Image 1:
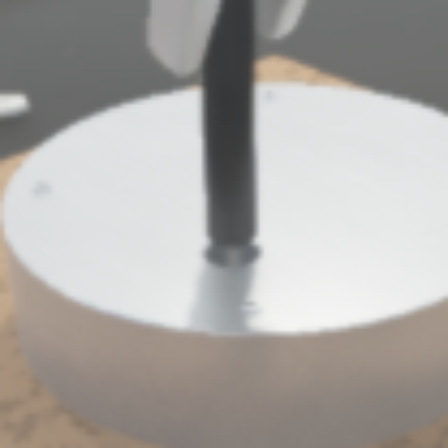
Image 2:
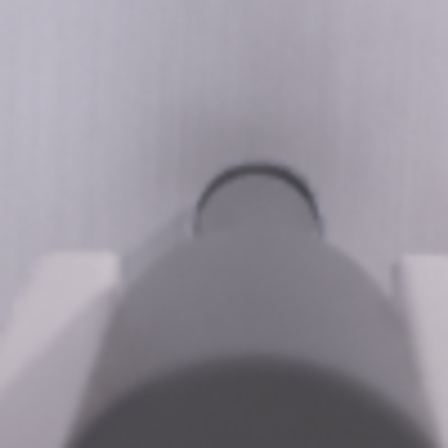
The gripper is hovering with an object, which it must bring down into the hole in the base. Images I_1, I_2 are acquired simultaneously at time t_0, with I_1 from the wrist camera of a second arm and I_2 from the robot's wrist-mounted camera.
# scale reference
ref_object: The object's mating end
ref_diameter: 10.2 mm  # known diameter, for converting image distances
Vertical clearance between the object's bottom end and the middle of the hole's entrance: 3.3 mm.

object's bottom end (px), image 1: (231, 236)
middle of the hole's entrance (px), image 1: (232, 251)
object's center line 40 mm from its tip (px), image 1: (226, 35)
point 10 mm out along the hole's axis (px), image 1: (231, 205)
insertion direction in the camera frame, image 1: [0.04, 0.82, 0.58]
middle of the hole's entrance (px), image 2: (256, 227)
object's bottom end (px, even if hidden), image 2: (256, 233)
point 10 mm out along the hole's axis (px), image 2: (256, 246)
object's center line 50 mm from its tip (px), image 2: (255, 372)
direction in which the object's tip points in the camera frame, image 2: [0.00, -0.09, 1.00]
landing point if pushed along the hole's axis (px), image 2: (256, 227)
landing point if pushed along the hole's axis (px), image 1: (232, 251)

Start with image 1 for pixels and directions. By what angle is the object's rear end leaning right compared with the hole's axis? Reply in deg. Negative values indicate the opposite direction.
0

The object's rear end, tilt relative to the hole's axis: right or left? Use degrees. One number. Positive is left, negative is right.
0
